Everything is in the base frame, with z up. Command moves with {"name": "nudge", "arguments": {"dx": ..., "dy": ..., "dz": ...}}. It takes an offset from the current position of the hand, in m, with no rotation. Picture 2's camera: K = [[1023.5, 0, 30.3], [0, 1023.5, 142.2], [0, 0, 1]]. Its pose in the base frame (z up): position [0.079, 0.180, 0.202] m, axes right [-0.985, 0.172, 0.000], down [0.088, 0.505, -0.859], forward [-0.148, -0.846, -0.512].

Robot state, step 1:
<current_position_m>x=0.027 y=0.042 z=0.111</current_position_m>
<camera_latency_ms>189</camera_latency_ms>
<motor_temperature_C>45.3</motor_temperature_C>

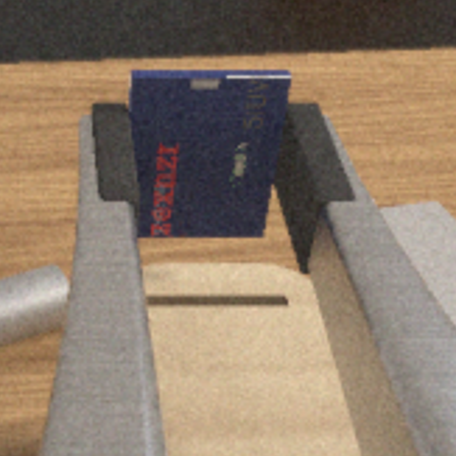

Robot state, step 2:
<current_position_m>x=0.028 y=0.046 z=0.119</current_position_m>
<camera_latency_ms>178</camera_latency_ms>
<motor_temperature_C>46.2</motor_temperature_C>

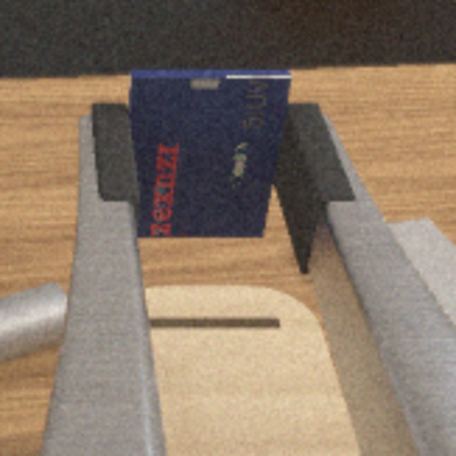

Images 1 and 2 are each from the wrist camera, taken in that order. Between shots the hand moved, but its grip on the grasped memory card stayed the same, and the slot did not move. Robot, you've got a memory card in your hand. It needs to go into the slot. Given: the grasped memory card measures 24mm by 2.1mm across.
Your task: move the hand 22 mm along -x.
{"name": "nudge", "arguments": {"dx": -0.022, "dy": 0.000, "dz": 0.000}}
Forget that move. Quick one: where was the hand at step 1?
x=0.027 y=0.042 z=0.111
